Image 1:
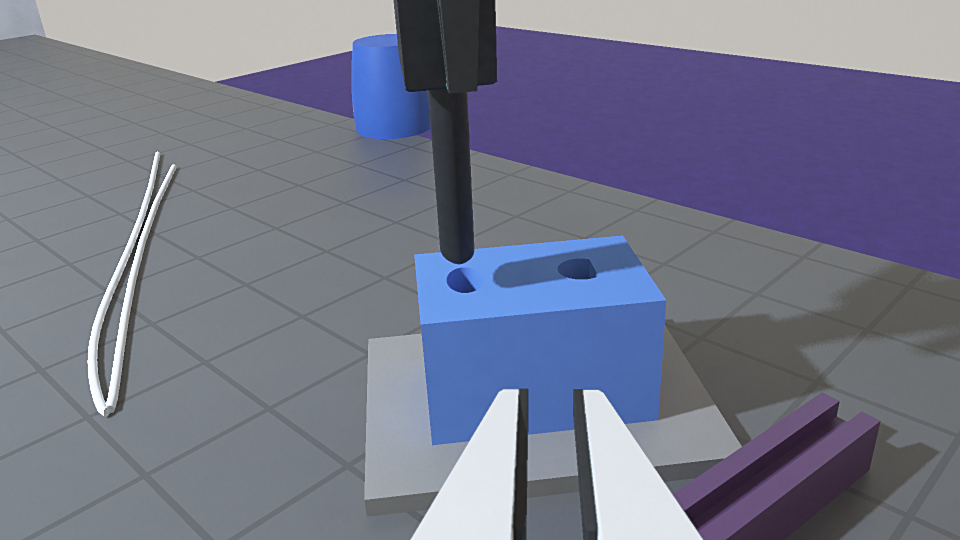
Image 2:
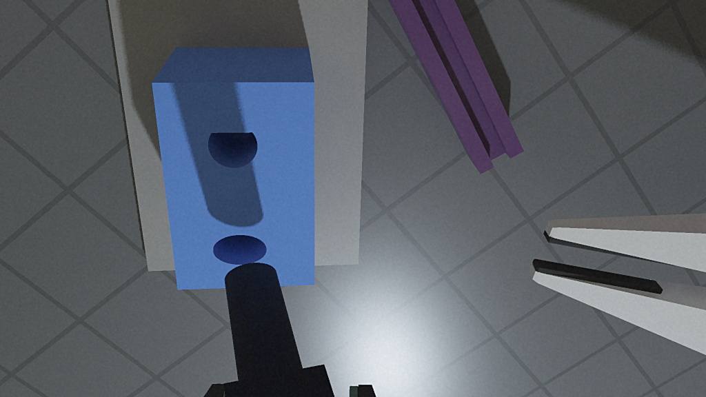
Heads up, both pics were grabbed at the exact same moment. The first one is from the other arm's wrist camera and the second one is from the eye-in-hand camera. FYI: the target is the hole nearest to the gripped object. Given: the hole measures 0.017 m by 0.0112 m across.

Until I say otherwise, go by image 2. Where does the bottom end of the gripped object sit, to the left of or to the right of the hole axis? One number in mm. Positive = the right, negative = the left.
+4.1

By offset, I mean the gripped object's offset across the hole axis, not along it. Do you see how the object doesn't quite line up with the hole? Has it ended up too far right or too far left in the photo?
It's ended up too far right.

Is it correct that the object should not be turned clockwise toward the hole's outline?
No

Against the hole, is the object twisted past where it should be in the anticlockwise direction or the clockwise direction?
anticlockwise

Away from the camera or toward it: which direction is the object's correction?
Toward the camera.

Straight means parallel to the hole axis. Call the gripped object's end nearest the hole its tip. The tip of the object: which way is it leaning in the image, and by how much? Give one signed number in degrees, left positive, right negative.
9°

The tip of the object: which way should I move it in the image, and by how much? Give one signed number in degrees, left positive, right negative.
-9°

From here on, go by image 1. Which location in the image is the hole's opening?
x=464, y=279

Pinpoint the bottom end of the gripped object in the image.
x=457, y=250

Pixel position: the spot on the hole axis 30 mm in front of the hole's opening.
x=458, y=187

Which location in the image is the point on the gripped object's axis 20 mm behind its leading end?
x=453, y=191

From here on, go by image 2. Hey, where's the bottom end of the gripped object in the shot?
x=250, y=275

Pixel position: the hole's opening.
x=239, y=250

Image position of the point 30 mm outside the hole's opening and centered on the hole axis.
x=232, y=306

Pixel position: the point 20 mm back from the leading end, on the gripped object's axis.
x=258, y=315

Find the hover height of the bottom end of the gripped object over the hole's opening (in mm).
11.9

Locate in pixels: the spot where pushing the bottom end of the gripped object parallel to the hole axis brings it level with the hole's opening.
x=252, y=254

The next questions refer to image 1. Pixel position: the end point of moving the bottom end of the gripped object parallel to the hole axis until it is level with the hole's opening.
x=459, y=286

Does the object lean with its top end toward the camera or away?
toward

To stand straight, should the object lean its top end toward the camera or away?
away
